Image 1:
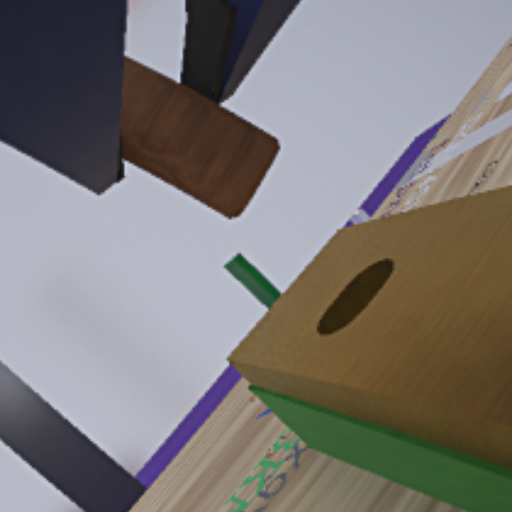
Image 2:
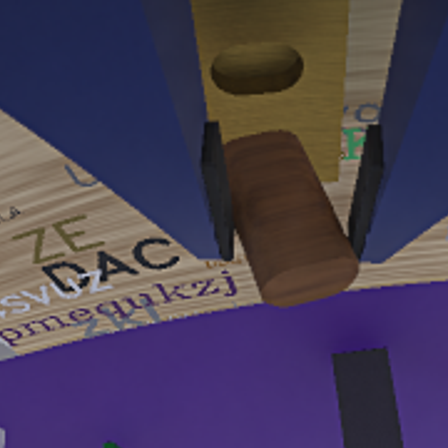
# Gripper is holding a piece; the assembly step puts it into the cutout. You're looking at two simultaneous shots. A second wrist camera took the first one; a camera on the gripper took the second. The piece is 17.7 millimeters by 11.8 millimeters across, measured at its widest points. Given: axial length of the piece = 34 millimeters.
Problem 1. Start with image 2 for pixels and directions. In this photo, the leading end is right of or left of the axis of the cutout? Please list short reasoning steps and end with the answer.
Leading end at (254, 150), cutout at (257, 69)
Gap along the axis ≈ 26.8 mm
Pushed straight in, it lands at (245, 79)
Its miss has a component of 13.3 px left
Scale that way ≈ 4.63 px/mm
Offset = 13.3 / 4.63 = 2.9 mm
Final answer: left
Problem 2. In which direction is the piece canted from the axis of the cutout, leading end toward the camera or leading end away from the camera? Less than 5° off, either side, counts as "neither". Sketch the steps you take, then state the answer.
If it were straight, the piece would be seen about 40° from end-on
It's seen about 48° from end-on
Its back end leans 48 - 40 = 8° away from the camera, so its leading end points toward the camera
Final answer: toward
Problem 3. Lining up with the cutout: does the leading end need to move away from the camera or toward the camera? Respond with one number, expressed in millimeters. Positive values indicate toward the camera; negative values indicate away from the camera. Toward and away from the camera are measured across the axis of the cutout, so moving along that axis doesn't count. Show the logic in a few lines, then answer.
Image 2: leading end at (254, 150), cutout at (257, 69)
Image 1: leading end at (259, 182), cutout at (355, 296)
Let g be the gap along the axis, d the offset away from image 2's camera, and s the offset to the right in image 2
s ≈ -2.9 mm
In image 2 it looks 16.2 mm out along the axis: 0.53 g + 0.85 d + 0.02 s = 16.2
In image 1 it looks 26.4 mm out along the axis: 0.94 g + 0.31 d - 0.15 s = 26.4
Solving: g = 26.8 mm, d = 2.4 mm
Final answer: 2.4
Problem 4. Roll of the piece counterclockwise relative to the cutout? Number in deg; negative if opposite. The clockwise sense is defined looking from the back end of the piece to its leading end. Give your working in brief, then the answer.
Across its leading end, its midline runs from (215, 159) to (291, 143)
Matched to the cutout, that would run from (215, 160) to (291, 142)
So it's rolled about 2° clockwise
Final answer: -2
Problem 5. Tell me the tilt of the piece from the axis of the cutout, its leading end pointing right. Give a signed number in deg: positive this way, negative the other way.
-12
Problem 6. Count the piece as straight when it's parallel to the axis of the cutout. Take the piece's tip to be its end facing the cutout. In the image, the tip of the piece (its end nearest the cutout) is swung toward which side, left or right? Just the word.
left
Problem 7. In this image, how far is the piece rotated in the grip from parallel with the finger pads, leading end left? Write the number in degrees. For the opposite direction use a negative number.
20
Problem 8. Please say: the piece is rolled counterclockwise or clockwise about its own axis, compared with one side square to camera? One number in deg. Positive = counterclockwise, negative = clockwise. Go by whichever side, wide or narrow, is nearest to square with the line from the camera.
-15
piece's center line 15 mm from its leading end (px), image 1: (186, 139)
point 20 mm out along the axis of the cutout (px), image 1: (282, 216)
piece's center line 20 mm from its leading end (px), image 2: (287, 226)
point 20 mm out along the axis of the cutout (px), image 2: (264, 119)
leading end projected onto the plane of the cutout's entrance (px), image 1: (357, 286)
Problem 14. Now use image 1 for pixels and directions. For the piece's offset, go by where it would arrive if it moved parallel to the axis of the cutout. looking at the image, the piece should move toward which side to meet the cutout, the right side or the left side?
the left side
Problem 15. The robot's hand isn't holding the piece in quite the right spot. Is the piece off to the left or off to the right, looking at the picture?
It's off to the right.
